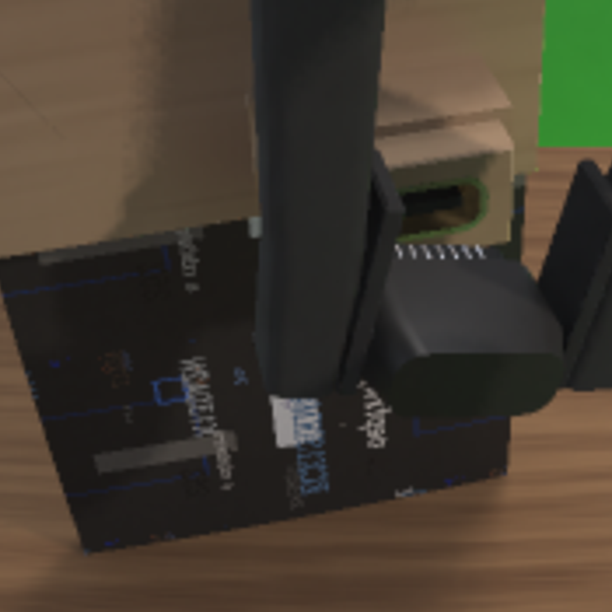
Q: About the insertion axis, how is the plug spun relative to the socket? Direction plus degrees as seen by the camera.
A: CW 14°
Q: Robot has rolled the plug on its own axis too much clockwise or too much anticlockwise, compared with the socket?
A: clockwise
